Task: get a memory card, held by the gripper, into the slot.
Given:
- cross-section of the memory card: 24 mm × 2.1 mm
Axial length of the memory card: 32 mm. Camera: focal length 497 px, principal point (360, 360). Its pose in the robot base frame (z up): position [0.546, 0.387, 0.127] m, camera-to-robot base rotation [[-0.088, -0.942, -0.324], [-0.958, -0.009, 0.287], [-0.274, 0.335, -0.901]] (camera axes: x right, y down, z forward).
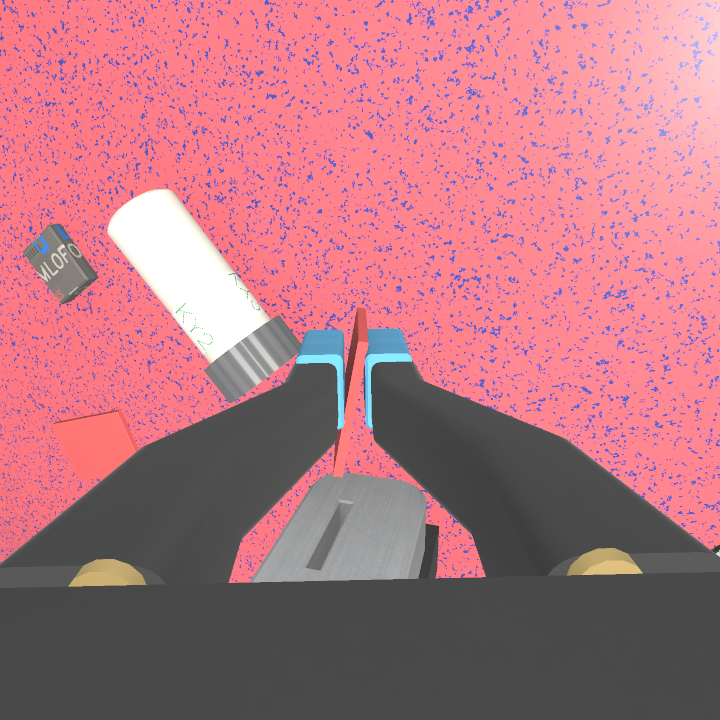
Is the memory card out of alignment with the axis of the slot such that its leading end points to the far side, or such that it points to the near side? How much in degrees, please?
3 deg to the far side
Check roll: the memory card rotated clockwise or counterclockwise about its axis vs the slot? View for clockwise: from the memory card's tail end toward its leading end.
Counterclockwise
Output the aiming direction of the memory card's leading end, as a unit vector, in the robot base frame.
[-0.96, 0.27, 0.02]
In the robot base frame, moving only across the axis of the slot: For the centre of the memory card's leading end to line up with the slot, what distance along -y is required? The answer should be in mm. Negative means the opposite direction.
-2.0
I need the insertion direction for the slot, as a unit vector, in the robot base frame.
[-1.00, 0.07, 0.00]
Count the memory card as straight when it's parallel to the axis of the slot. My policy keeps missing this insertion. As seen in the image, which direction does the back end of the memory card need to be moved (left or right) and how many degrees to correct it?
Left, 11 degrees
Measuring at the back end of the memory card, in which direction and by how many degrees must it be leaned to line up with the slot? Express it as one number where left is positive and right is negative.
+11°
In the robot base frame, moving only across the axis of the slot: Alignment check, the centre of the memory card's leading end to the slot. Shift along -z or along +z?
+z
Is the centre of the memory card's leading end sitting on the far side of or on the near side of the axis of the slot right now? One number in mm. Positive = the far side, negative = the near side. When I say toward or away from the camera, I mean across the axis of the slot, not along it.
2.2
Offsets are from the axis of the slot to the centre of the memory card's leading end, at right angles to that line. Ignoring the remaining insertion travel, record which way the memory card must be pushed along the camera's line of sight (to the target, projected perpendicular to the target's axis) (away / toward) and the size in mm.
Toward, 2.2 mm
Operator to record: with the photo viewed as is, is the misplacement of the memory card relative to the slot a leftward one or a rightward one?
Rightward
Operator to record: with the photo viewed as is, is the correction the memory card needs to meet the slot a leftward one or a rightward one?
Leftward
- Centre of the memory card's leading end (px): (339, 447)
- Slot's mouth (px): (330, 531)
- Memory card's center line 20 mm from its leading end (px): (353, 372)
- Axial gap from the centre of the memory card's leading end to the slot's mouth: 22.6 mm
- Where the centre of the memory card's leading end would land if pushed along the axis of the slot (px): (341, 525)
